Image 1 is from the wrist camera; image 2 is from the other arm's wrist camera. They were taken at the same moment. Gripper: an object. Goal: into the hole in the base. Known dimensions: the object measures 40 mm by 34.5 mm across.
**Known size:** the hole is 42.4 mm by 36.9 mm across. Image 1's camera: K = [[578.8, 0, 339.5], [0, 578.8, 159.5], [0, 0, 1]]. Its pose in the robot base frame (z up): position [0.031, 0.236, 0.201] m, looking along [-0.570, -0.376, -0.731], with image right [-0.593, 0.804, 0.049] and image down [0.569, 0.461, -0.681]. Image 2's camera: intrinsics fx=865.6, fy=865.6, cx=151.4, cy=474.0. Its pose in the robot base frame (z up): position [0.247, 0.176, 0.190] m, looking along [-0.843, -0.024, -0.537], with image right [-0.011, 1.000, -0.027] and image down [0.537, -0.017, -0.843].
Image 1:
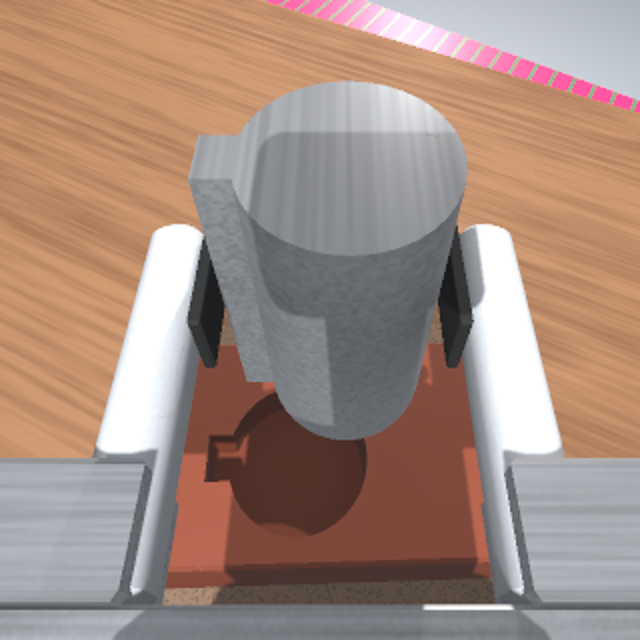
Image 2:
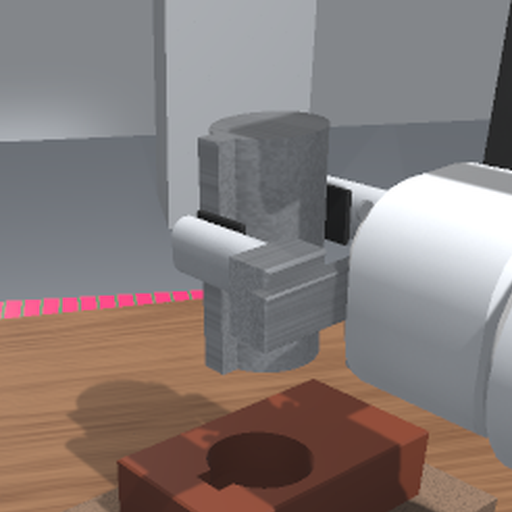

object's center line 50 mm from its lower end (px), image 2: [268, 199]
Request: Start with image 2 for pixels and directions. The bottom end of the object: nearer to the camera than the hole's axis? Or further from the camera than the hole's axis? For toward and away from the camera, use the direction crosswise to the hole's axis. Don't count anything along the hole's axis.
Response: further
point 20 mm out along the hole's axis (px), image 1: [297, 430]
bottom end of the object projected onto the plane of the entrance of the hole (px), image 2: [262, 436]
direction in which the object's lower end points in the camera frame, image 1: [0.00, 0.68, 0.73]
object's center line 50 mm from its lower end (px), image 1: [347, 241]
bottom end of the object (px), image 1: [345, 363]
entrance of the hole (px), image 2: [260, 458]
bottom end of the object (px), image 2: [266, 348]
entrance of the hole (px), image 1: [298, 456]
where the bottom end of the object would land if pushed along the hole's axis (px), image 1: [338, 414]
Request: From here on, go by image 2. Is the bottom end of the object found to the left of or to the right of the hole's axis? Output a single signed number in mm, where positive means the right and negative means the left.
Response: 0.4
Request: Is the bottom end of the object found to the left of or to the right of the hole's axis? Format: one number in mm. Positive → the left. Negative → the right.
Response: -0.4
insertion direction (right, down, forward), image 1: [-0.05, 0.68, 0.73]
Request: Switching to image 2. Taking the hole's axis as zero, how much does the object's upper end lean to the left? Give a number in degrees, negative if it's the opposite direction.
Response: 2
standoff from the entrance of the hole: 33.9 mm
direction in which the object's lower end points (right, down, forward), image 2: [0.07, 0.83, 0.56]
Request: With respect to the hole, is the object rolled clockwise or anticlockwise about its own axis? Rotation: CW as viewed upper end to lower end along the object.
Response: clockwise
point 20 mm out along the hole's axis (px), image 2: [262, 407]
